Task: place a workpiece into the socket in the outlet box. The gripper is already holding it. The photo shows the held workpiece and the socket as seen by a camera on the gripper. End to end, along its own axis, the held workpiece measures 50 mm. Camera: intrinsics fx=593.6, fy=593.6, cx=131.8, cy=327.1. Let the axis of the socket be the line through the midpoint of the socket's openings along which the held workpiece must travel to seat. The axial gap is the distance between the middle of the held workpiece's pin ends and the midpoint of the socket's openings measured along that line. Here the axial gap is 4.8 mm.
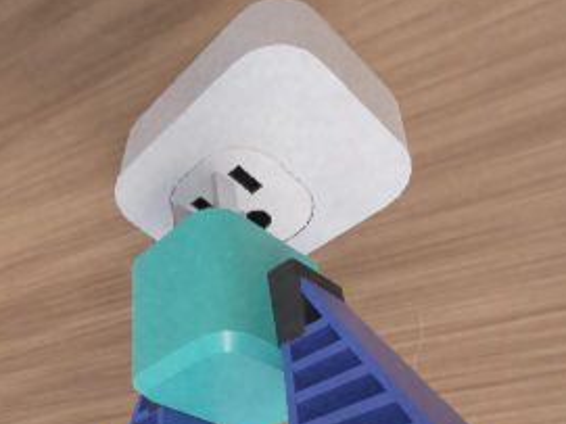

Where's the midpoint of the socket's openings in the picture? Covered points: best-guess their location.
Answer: [240, 207]
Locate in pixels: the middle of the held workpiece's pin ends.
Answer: [218, 204]
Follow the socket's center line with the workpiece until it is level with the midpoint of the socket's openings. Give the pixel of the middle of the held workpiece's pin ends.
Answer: [219, 191]
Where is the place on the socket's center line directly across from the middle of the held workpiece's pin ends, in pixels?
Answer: [240, 220]
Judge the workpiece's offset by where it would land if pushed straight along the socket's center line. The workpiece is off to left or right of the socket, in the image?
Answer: Left
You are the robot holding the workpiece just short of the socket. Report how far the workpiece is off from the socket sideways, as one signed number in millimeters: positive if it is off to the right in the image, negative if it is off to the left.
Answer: -5.3 mm
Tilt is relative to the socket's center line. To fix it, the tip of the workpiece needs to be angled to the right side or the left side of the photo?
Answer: It needs to be angled to the right side.
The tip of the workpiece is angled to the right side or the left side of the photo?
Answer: It is angled to the left side.
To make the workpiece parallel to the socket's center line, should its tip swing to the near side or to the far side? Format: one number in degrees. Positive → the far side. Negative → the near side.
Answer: +6
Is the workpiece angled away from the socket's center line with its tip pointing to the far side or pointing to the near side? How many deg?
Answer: 6 degrees to the near side
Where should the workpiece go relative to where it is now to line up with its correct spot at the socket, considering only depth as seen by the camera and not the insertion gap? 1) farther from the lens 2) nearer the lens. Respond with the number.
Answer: 1
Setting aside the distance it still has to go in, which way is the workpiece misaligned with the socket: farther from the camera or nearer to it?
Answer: Nearer
